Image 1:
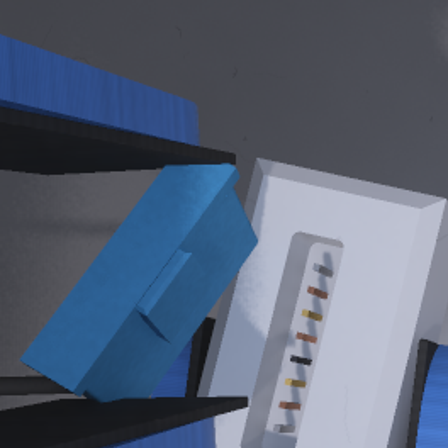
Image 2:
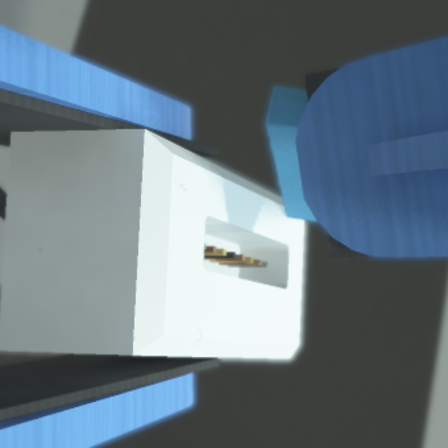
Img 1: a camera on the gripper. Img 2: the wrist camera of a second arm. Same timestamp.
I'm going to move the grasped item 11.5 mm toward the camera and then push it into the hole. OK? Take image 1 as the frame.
No. Tilt the grasped item's rear end 13° down in the image and 6° away from the camera, pivoting on its leading end. Twist it 17° counterclockwise, as seen from its rear end. Then make that move, and slide it straight in.
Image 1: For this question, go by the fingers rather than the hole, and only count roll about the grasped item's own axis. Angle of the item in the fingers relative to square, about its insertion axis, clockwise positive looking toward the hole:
+33°
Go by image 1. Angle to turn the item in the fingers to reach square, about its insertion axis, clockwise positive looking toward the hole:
-33°
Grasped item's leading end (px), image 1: (176, 318)
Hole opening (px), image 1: (292, 346)
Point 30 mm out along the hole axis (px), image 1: (176, 315)
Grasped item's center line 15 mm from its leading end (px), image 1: (137, 268)
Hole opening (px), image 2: (251, 256)
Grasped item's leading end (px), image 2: (280, 157)
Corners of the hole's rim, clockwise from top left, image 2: (205, 214), (289, 245), (287, 289), (202, 270)
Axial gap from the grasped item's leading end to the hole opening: 3.0 mm
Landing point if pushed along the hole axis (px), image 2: (255, 158)
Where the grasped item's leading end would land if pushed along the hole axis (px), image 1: (188, 321)
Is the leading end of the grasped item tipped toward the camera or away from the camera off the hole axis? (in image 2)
Toward
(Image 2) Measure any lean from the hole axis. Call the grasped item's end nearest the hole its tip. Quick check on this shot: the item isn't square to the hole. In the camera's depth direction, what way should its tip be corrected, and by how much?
Away from the camera, 12°
